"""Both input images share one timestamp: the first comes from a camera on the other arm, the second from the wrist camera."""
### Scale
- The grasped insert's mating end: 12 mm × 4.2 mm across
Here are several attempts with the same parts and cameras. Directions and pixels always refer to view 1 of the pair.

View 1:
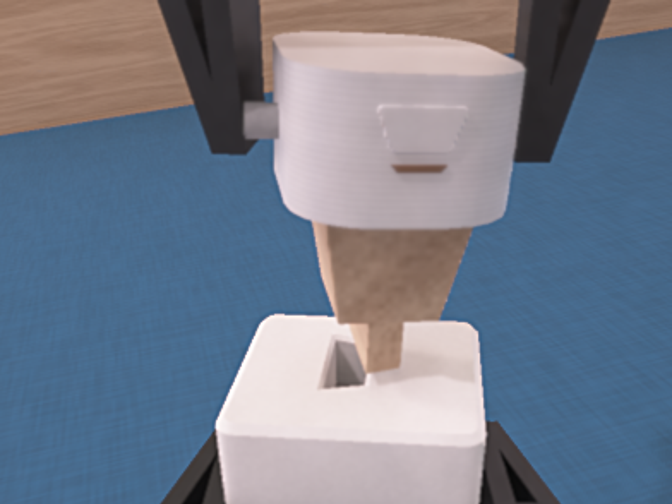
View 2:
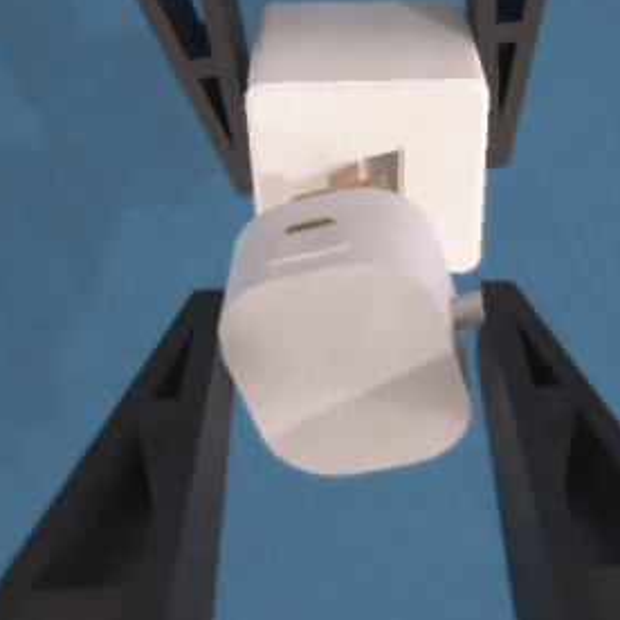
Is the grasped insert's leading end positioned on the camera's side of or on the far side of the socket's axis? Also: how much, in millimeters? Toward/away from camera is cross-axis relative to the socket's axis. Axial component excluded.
camera's side, 1 mm
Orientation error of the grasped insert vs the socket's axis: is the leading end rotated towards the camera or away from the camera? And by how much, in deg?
towards, 1°
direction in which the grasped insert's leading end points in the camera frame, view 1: [-0.05, 0.84, 0.54]
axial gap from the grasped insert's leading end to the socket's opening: 2 mm

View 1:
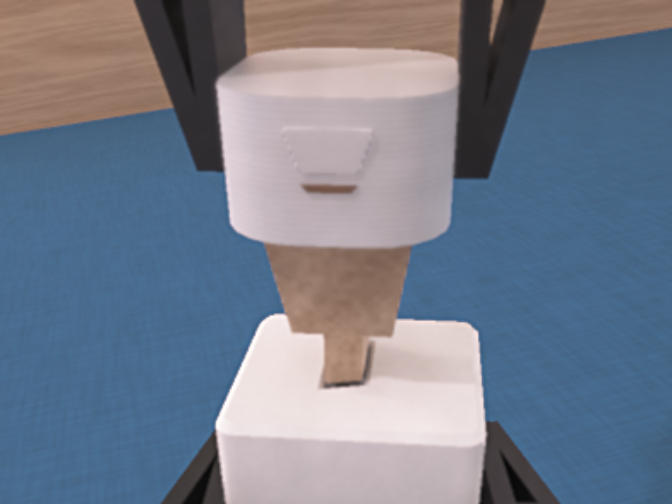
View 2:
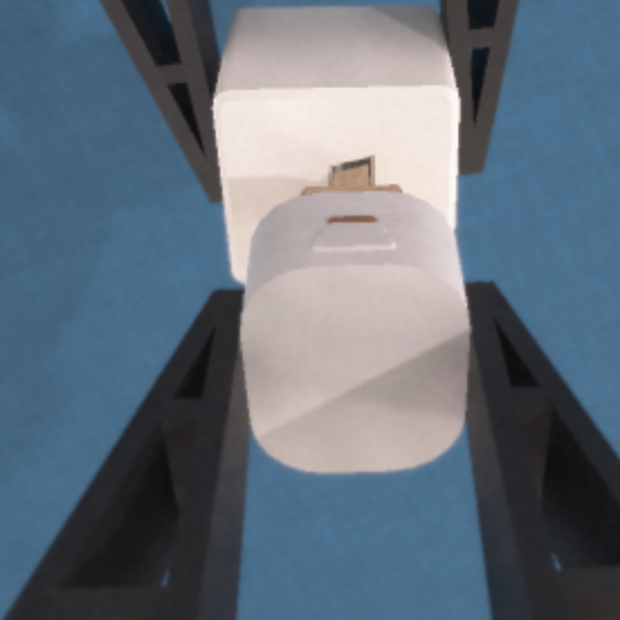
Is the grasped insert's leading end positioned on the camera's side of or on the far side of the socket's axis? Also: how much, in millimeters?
0 mm
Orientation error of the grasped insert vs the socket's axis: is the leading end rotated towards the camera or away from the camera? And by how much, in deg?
0°
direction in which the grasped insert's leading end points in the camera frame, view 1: [-0.01, 0.83, 0.55]
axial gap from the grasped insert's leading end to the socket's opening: 0 mm

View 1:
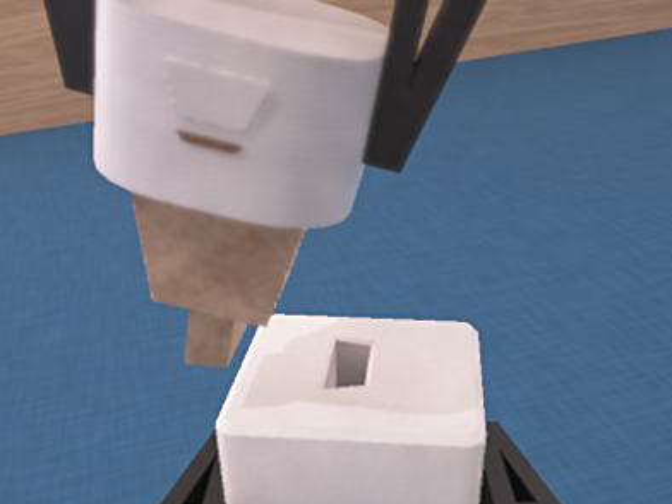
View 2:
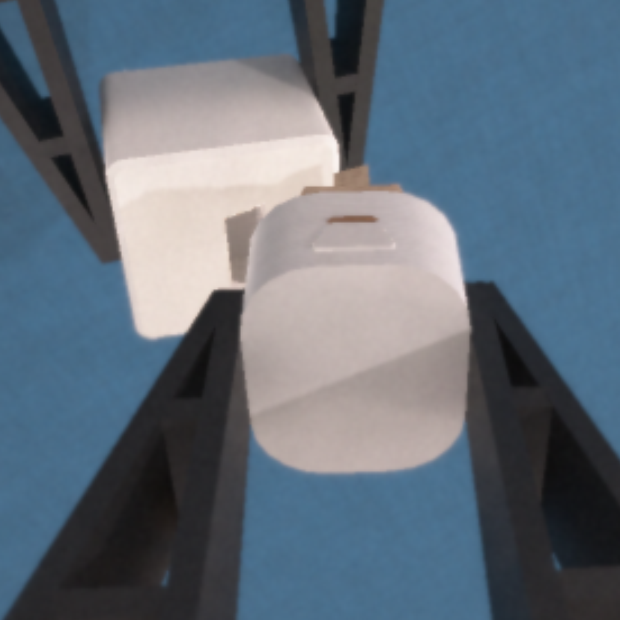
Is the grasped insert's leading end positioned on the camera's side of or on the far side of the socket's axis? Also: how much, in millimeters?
camera's side, 7 mm
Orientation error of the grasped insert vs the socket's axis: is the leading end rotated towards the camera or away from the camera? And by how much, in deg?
away, 3°
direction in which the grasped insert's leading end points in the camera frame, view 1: [-0.22, 0.80, 0.56]
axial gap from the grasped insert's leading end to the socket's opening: 7 mm

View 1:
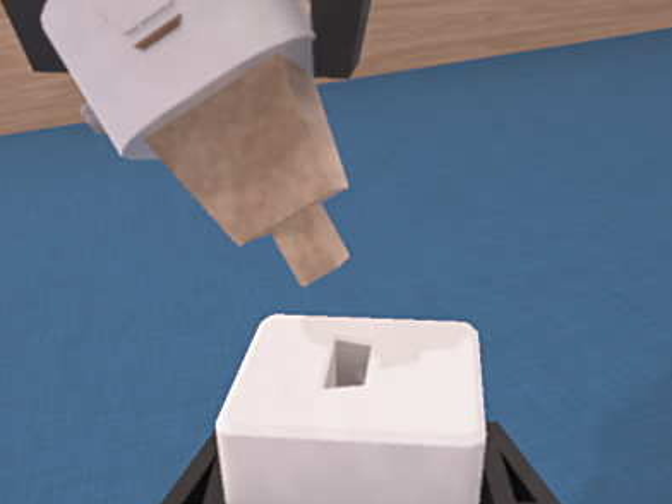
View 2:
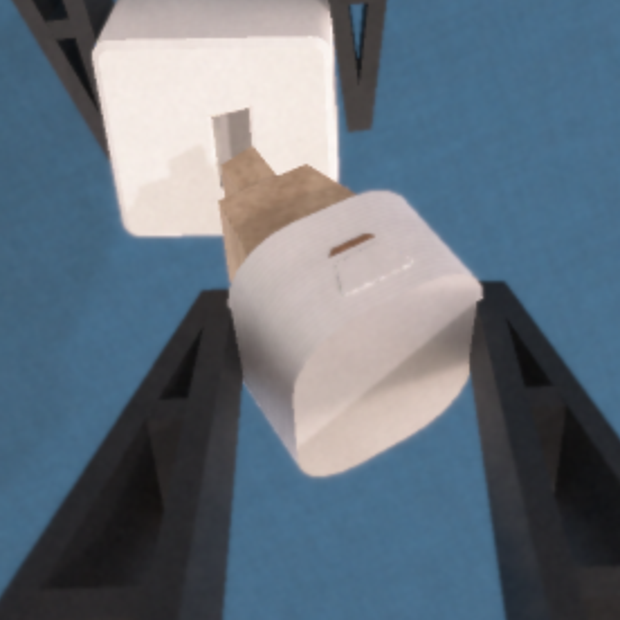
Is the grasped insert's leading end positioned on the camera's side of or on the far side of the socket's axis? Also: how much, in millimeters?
camera's side, 2 mm
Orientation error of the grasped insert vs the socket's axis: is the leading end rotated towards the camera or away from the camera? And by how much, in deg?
towards, 20°
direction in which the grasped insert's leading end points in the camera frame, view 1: [0.49, 0.84, 0.23]
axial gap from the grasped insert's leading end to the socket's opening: 13 mm

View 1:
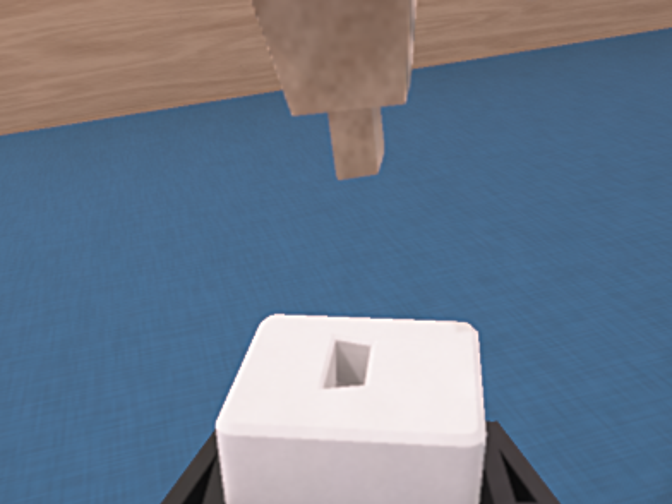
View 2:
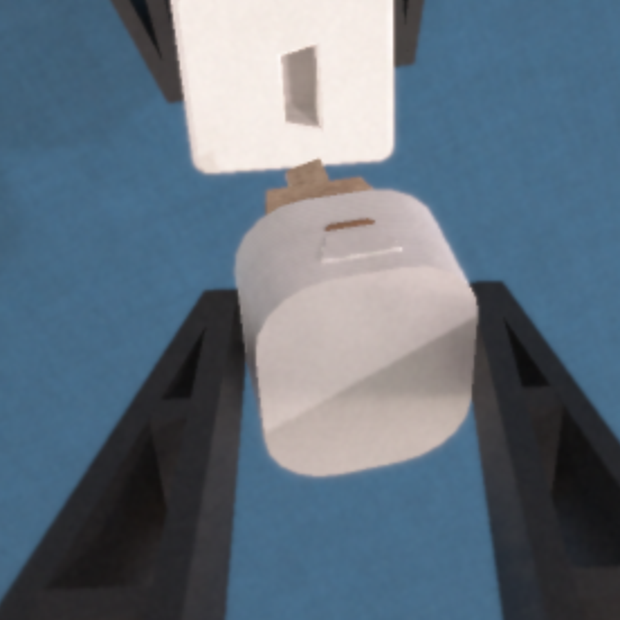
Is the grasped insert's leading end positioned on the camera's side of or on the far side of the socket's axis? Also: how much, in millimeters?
far side, 3 mm
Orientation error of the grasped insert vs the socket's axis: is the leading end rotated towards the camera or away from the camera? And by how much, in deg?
towards, 2°
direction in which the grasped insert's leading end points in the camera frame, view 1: [0.11, 0.85, 0.52]
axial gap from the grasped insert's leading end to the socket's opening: 23 mm
